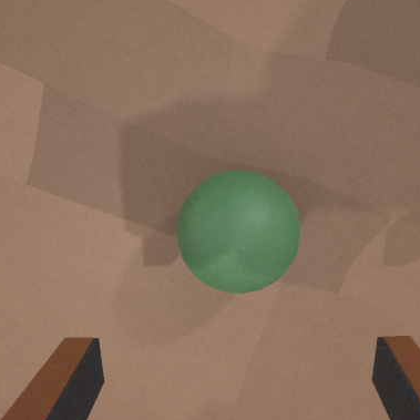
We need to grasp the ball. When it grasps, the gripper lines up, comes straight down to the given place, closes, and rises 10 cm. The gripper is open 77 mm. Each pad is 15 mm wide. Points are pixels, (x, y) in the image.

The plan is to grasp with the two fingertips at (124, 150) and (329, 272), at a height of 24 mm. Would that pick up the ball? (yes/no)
yes
